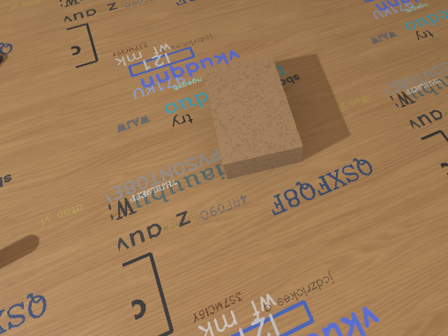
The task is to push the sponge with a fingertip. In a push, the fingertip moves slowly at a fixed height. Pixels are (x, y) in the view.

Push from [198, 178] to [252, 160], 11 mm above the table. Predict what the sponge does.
It slides, and turns counterclockwise by about 20° (seen from above).
